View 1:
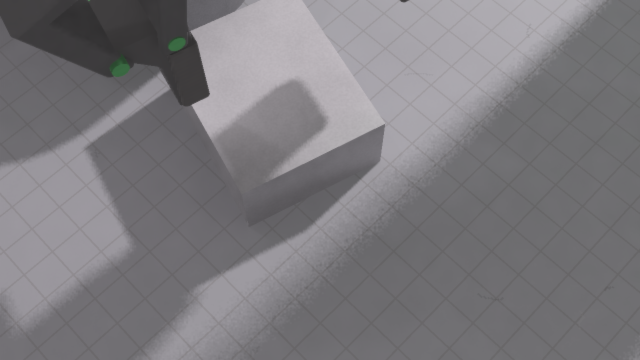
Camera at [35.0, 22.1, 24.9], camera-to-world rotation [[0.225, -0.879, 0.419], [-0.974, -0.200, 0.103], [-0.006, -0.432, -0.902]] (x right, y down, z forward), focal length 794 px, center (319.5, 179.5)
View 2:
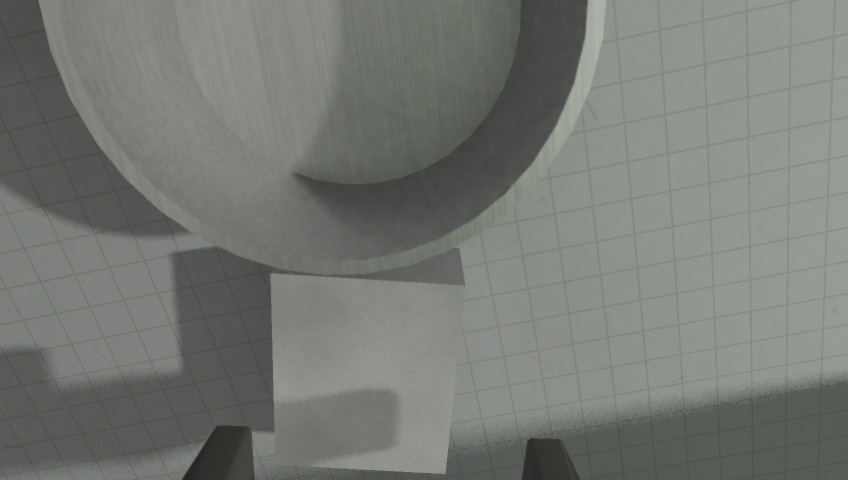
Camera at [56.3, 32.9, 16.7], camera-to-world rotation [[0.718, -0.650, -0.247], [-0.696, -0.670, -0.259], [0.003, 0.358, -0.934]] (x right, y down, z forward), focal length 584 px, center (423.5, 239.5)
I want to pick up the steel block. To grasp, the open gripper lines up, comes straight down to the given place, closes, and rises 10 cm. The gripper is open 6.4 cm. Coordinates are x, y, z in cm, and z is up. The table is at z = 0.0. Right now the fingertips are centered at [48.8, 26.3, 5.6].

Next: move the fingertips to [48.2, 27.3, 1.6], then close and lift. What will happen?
It's held firmly, and lifts cleanly.
